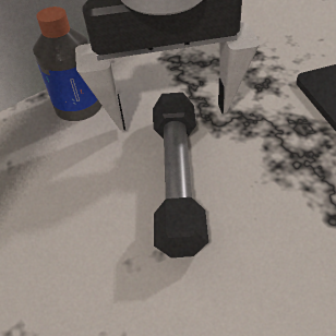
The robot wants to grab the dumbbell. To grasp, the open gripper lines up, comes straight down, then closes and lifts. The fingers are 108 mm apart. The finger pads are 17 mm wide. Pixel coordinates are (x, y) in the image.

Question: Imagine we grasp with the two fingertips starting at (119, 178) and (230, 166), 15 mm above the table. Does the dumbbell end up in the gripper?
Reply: Yes.
